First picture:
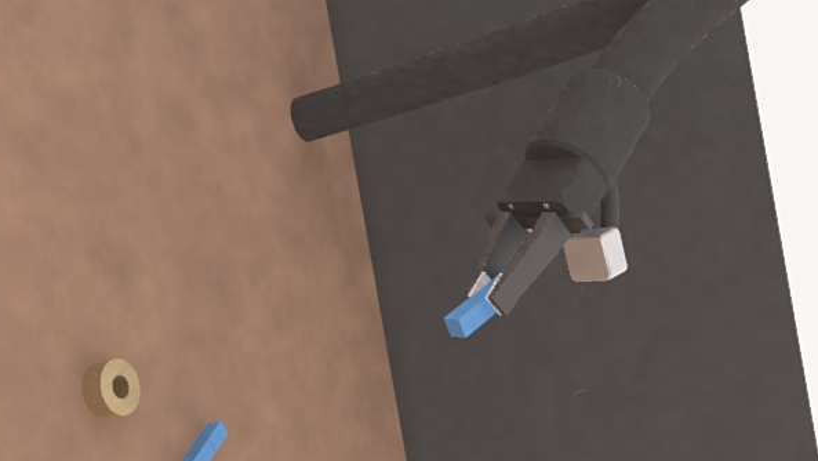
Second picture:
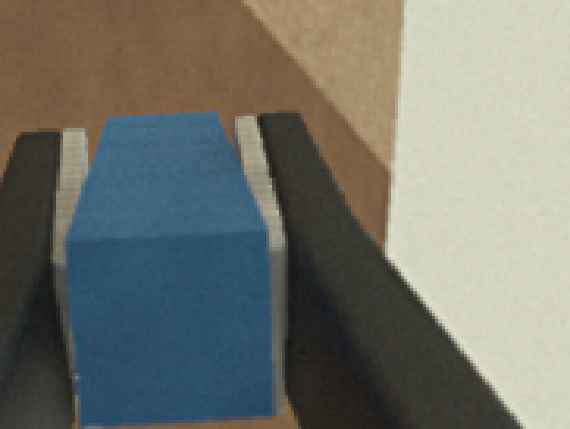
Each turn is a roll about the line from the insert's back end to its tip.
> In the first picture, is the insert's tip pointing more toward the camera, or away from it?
Toward
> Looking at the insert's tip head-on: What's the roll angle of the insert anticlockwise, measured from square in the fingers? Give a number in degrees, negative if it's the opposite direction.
1
